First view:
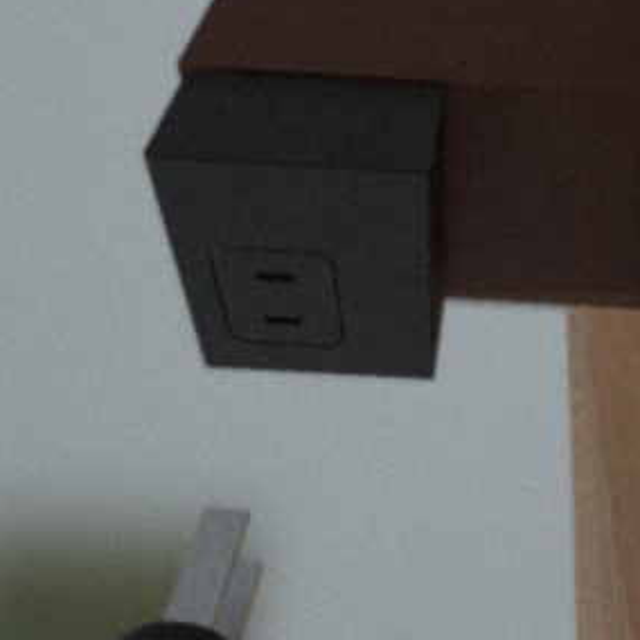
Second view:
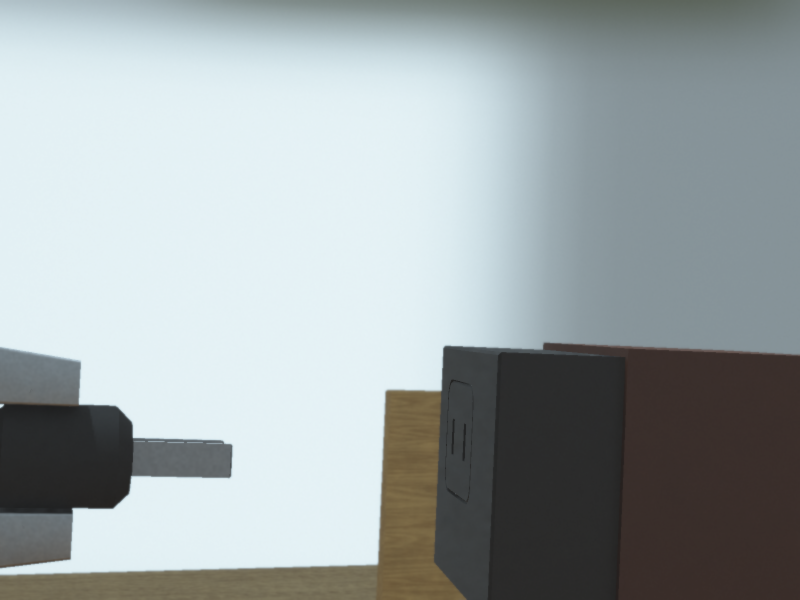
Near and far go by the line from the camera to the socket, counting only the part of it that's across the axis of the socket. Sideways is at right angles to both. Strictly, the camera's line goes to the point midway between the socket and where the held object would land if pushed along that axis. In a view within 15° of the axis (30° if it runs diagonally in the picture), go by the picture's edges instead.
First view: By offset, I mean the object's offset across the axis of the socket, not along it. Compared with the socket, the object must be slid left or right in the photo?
Left
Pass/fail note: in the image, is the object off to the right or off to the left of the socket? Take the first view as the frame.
Off to the right
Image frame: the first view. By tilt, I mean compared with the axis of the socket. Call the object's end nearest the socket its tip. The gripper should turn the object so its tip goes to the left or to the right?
So the tip goes to the left.
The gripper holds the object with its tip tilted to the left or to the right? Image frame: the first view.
The tip is tilted to the right.
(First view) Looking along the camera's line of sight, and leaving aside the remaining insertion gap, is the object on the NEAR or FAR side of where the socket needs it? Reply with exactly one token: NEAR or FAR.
NEAR
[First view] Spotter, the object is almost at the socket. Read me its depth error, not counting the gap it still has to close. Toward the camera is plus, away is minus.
+3.9 mm
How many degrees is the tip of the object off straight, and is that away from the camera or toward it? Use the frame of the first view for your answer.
6.5°, away from the camera
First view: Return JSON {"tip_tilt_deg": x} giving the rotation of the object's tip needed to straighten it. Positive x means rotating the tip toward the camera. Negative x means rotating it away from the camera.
{"tip_tilt_deg": 6.5}
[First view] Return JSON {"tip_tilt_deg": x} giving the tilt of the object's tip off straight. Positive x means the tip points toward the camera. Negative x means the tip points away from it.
{"tip_tilt_deg": -6.5}
